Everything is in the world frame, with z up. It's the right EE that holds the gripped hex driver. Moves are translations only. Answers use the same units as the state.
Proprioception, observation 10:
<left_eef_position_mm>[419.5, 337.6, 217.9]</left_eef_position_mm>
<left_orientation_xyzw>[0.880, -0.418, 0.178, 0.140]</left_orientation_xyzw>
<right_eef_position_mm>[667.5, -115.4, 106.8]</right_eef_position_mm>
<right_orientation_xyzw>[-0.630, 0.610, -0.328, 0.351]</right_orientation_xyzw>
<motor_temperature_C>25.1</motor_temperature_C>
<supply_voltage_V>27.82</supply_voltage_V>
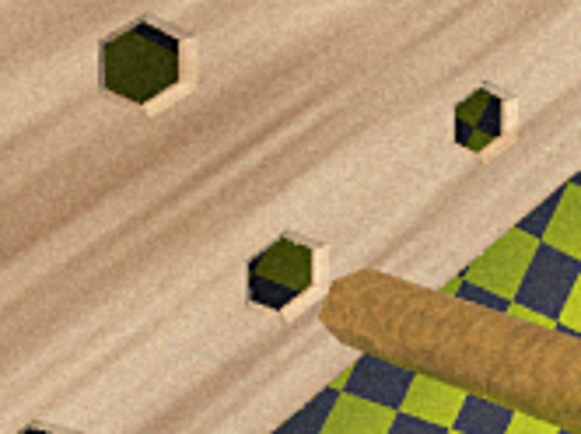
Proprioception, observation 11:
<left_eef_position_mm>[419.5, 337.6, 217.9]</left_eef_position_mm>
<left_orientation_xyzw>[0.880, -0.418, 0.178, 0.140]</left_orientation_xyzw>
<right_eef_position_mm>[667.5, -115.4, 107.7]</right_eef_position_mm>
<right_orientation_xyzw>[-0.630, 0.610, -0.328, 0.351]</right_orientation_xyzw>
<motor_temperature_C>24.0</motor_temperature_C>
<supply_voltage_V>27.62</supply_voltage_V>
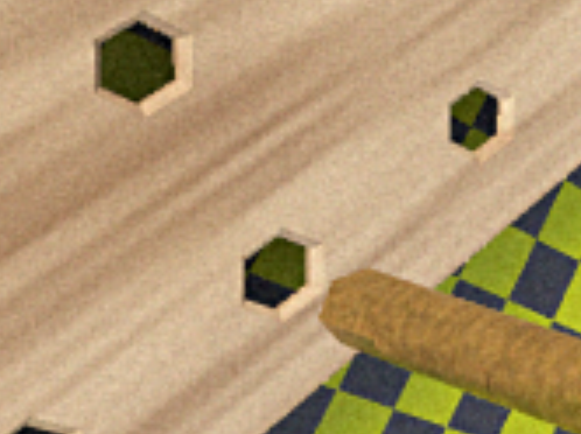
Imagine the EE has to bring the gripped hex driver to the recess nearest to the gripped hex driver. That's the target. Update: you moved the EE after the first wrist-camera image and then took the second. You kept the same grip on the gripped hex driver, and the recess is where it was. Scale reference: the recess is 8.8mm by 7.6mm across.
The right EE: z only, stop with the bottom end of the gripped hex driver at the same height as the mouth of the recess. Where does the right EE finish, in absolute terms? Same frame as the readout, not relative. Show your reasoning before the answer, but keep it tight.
Now at [667.5, -115.4, 107.7]
Move by [0.0, 0.0, -12.2]
x: 667.5 + 0.0 = 667.5
y: -115.4 + 0.0 = -115.4
z: 107.7 - 12.2 = 95.5
Final answer: [667.5, -115.4, 95.5]

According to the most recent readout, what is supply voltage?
27.62 V
